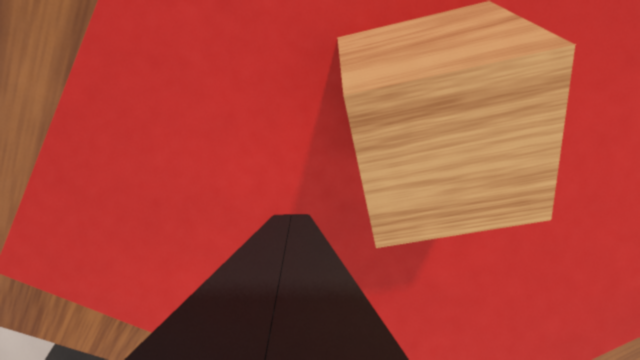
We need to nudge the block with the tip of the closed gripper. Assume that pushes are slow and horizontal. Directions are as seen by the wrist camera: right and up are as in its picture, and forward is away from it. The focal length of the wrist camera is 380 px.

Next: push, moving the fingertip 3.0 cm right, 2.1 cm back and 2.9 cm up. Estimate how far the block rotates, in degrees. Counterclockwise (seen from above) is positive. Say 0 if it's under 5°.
-37

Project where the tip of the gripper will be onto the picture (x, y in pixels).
[423, 92]

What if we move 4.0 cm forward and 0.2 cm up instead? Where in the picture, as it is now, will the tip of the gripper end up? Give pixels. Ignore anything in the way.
[300, 202]

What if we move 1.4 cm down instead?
[292, 271]
